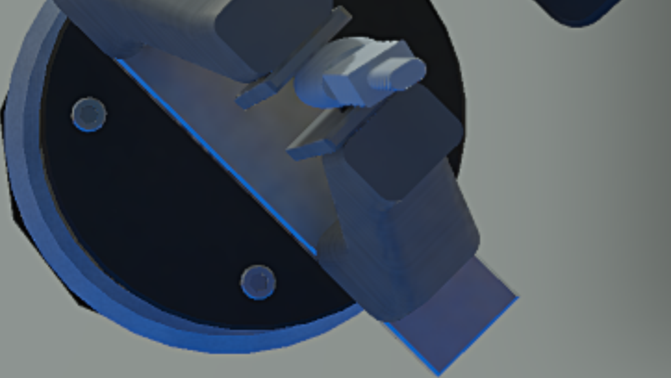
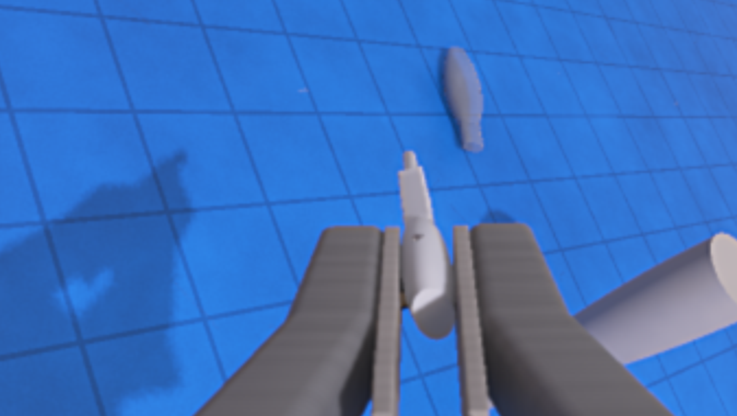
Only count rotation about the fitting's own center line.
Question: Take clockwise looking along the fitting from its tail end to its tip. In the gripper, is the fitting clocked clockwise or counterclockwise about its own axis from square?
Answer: Counterclockwise
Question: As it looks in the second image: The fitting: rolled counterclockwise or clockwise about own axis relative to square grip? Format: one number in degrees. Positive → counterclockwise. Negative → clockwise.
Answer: 13
